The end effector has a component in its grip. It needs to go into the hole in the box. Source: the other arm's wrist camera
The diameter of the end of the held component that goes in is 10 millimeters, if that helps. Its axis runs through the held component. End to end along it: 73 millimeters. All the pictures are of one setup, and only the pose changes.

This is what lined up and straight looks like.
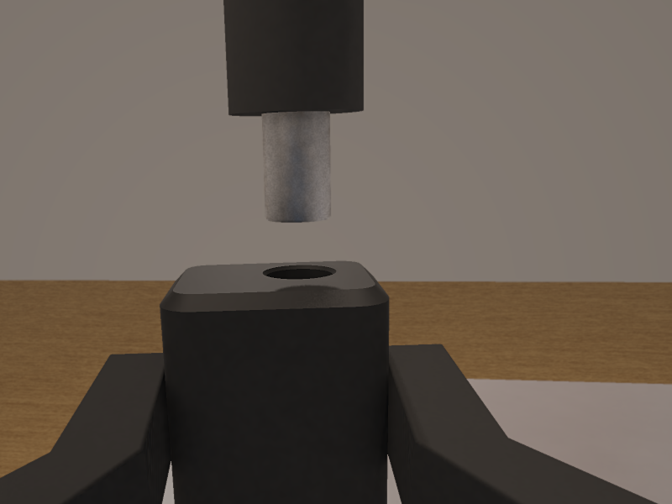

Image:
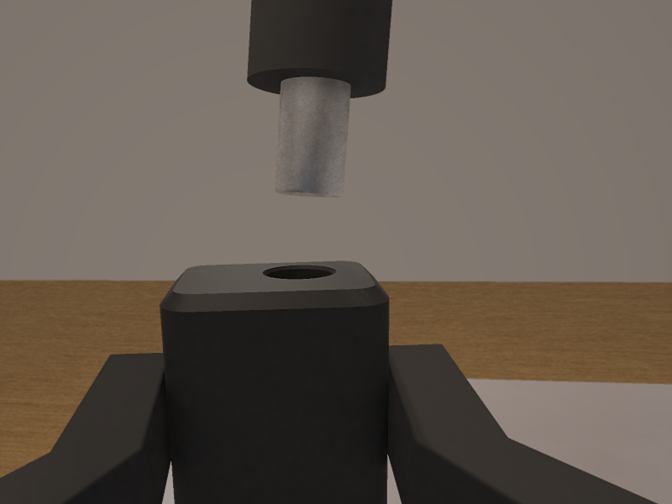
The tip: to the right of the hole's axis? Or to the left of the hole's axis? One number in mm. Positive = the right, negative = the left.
1.6
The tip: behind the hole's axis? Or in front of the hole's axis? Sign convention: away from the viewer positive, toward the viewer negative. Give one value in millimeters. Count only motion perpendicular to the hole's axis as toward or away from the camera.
-3.7
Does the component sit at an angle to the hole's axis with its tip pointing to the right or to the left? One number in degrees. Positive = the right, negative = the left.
-5
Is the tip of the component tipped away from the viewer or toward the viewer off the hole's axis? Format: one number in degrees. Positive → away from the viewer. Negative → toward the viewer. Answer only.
-7
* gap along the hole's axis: 12.1 mm

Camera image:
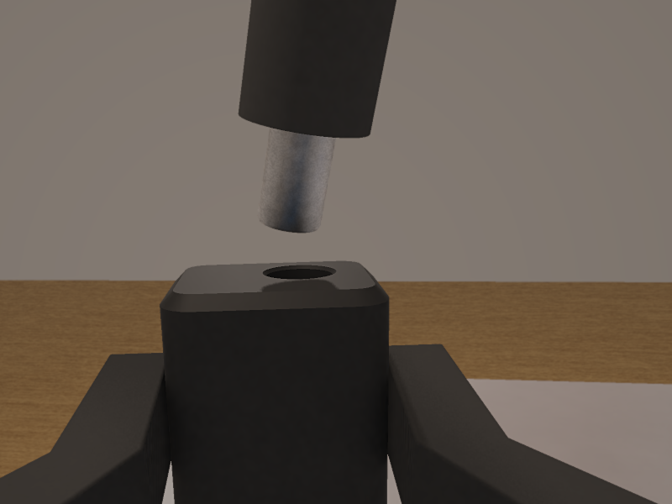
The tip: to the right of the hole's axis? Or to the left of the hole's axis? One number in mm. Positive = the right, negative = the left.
-1.5
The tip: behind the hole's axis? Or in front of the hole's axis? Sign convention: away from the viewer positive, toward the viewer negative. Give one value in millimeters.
3.4
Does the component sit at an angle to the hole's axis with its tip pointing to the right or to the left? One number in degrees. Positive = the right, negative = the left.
-10
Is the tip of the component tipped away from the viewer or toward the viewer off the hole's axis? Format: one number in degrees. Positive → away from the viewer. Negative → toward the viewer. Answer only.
10
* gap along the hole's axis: 7.2 mm

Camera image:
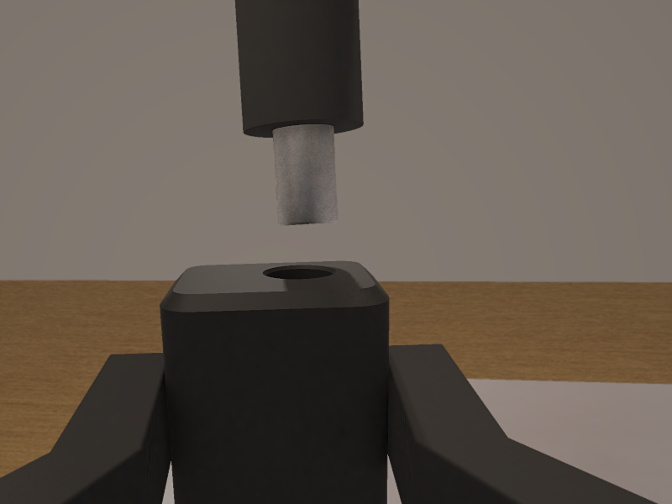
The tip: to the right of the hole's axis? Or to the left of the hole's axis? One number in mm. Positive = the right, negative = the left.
1.5
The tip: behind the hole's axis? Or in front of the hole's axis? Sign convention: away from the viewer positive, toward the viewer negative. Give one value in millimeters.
9.6
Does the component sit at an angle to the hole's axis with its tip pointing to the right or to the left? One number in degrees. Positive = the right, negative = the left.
2
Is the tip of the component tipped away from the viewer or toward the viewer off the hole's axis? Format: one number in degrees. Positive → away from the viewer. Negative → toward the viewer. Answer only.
-7
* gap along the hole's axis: 6.2 mm

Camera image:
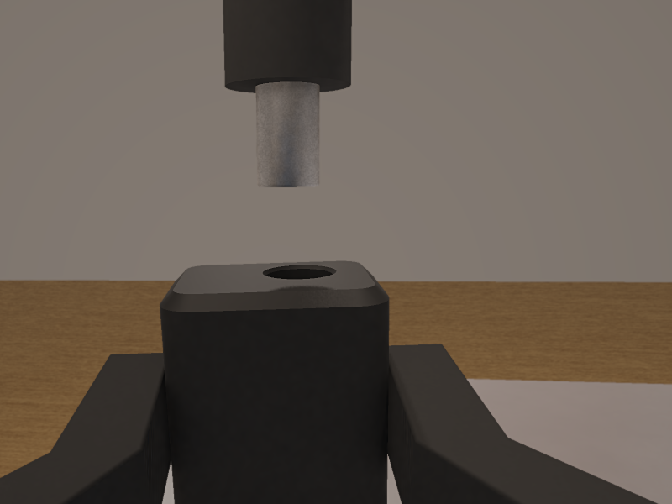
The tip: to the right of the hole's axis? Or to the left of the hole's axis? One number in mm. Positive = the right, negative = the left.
-1.4
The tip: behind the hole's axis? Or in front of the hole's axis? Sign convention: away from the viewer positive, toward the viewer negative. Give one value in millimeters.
7.1
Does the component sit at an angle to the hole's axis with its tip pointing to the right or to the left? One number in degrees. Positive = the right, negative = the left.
-1
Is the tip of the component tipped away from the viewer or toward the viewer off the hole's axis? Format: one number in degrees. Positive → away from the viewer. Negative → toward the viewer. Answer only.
-3
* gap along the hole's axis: 12.6 mm

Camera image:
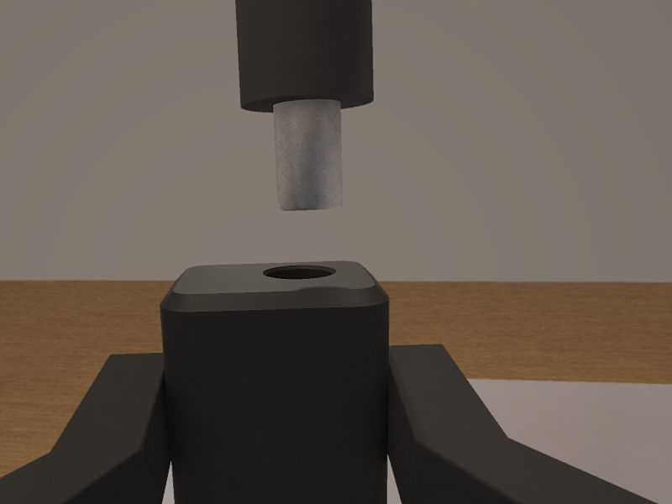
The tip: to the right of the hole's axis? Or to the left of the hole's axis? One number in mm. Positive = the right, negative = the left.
1.9
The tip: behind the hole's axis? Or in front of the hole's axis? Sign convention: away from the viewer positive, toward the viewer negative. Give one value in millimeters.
0.7
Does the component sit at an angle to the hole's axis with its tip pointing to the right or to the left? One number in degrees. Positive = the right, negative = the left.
1
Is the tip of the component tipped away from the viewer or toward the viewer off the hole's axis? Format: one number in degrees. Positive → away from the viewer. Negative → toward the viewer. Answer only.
-4
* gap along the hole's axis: 9.5 mm

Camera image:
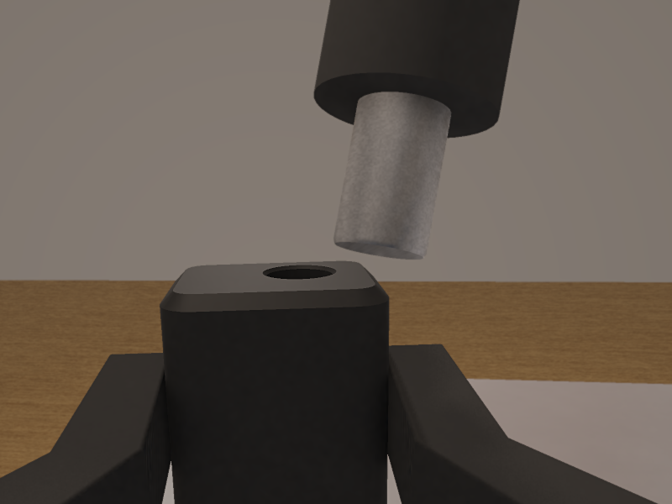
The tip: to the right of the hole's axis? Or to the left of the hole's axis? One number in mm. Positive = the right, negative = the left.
10.0
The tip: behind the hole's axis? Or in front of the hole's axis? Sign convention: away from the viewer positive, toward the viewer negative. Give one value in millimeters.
-30.1
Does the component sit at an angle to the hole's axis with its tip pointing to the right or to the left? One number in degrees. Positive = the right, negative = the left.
-11
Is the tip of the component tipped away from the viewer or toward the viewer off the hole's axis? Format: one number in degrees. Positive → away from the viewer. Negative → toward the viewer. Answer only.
-16
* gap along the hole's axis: 8.0 mm

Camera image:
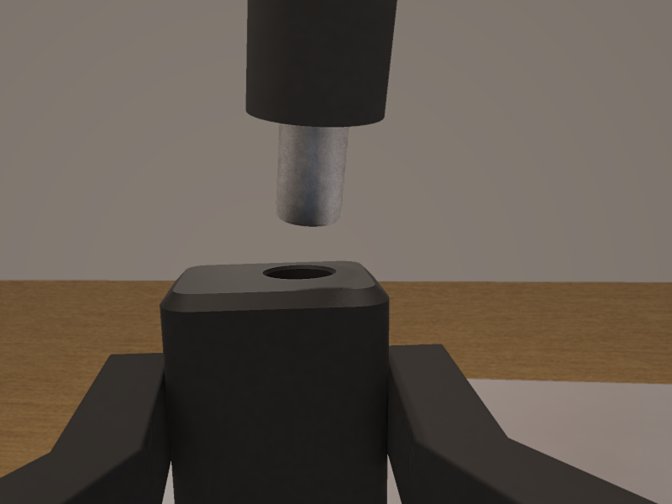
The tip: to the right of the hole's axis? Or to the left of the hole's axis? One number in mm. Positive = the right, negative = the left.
1.6
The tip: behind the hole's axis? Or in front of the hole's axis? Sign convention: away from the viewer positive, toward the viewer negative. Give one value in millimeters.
0.7
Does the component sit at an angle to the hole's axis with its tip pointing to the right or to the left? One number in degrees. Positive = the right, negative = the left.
-4
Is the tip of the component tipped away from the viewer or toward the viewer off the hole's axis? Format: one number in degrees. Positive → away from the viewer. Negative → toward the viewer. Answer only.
13
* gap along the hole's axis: 8.5 mm
